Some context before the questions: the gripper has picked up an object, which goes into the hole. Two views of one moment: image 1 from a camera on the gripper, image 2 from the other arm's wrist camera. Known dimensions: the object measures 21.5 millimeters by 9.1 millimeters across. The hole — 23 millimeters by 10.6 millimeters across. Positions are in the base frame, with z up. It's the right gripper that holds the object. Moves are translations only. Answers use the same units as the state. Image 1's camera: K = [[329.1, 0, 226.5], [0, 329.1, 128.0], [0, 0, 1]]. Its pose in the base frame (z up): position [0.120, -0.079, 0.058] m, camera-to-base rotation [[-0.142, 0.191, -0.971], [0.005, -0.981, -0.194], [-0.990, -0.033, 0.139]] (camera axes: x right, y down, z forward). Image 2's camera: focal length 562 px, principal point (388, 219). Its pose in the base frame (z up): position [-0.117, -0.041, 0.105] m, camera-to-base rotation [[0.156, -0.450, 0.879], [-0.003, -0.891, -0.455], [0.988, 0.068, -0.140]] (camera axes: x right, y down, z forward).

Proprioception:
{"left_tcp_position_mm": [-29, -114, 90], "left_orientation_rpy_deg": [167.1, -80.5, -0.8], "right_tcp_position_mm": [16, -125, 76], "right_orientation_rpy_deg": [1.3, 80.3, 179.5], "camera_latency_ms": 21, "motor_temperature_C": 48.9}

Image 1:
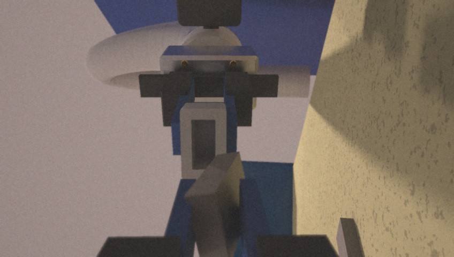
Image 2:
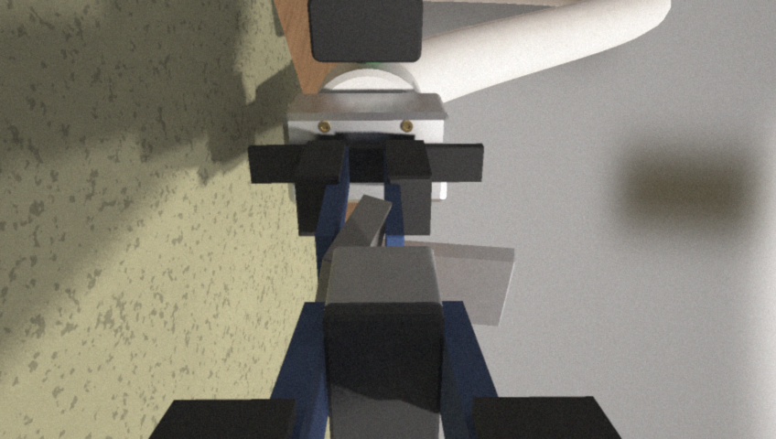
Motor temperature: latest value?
48.9 C
